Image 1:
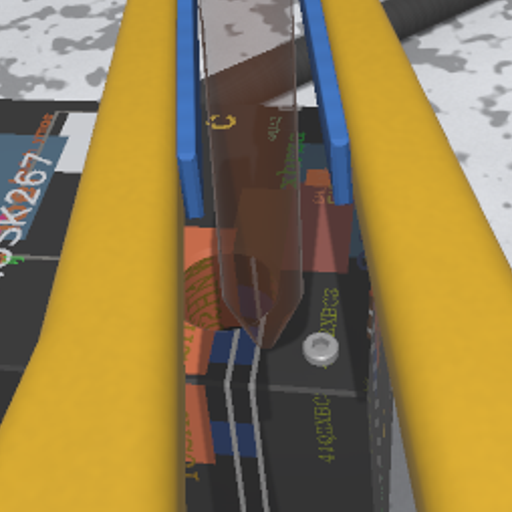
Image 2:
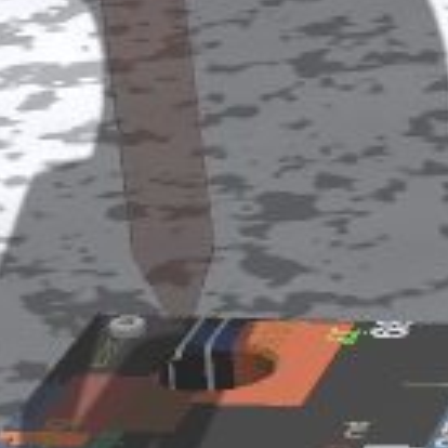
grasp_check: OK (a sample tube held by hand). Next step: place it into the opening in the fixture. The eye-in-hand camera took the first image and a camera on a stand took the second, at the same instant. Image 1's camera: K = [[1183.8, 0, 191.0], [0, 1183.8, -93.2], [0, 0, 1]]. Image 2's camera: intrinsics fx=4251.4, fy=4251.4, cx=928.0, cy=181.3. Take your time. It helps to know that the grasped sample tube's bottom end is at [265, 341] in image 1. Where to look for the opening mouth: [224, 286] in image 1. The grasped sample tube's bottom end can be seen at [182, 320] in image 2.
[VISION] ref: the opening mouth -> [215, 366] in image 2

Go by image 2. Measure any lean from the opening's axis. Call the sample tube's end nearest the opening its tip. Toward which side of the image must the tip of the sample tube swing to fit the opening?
Left
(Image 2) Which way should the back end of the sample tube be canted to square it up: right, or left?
It should be canted right.
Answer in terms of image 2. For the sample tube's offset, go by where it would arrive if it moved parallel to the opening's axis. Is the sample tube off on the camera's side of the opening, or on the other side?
the other side
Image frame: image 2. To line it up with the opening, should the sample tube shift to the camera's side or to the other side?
the camera's side
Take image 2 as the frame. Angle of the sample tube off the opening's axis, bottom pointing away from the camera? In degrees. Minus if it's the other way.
-2
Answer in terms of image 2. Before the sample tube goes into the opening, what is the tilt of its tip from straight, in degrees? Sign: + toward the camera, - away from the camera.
+2°
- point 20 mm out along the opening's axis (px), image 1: [208, 158]
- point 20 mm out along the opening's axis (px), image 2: [201, 195]
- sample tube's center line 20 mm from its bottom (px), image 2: [161, 150]
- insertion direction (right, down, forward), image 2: [0.02, 0.94, 0.34]
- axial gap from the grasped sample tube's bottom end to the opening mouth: 1.4 mm
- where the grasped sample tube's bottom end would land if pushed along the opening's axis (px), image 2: [183, 332]
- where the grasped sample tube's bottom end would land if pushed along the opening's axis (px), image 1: [266, 350]
